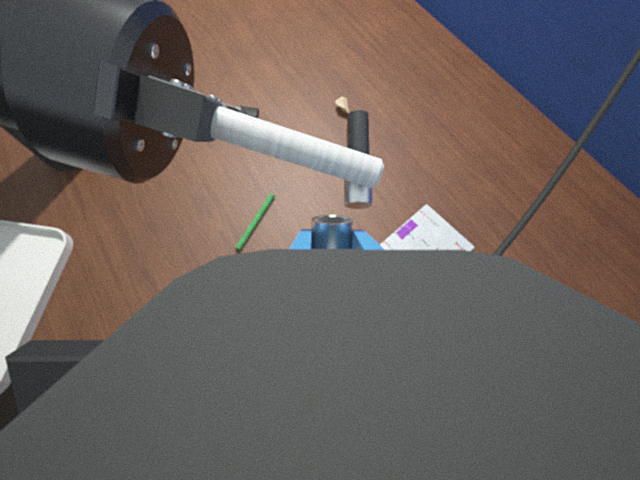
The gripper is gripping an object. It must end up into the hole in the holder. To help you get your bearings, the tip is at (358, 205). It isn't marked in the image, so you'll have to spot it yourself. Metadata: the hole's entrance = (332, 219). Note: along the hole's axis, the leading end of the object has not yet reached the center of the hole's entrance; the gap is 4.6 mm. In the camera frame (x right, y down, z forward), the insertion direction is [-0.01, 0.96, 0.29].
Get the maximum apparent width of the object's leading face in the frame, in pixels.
27 px

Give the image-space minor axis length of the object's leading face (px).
7 px

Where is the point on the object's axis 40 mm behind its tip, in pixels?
(357, 122)

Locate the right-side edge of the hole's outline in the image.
(349, 219)

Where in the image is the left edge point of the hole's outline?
(315, 218)

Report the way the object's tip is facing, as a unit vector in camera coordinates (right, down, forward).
[0.00, 0.99, -0.17]

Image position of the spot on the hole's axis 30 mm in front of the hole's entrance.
(333, 146)

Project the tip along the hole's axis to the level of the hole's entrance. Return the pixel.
(358, 215)

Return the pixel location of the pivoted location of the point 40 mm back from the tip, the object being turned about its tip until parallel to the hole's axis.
(362, 109)

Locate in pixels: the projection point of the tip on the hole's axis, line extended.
(332, 208)

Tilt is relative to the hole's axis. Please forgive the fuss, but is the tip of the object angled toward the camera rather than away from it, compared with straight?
Yes

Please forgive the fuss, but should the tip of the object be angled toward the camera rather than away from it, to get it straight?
No

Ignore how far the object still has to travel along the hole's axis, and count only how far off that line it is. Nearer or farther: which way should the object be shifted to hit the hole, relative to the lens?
Nearer

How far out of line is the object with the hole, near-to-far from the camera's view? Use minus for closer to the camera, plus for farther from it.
+8.4 mm

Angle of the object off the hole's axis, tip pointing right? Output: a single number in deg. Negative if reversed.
2
